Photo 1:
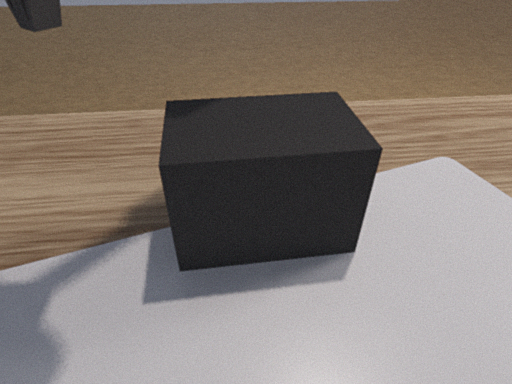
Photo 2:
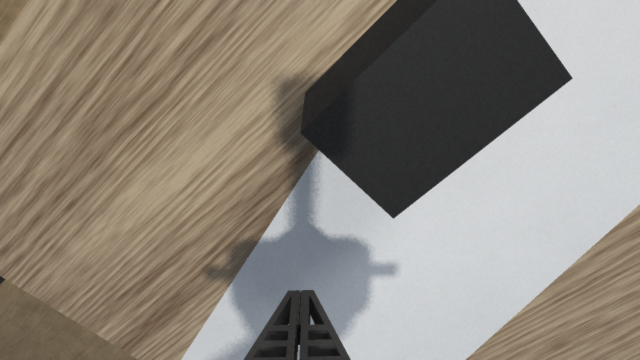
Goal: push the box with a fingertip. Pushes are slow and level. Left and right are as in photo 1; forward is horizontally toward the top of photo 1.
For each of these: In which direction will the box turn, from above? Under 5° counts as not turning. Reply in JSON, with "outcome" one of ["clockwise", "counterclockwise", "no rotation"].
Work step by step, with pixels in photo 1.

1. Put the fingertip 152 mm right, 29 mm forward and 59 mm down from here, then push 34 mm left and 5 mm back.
Center of mass: (261, 177)
Path: (395, 133) to (332, 137)
The line of the push goes through the center of mass.
That leaves almost no lever to turn it.
Answer: {"outcome": "no rotation"}
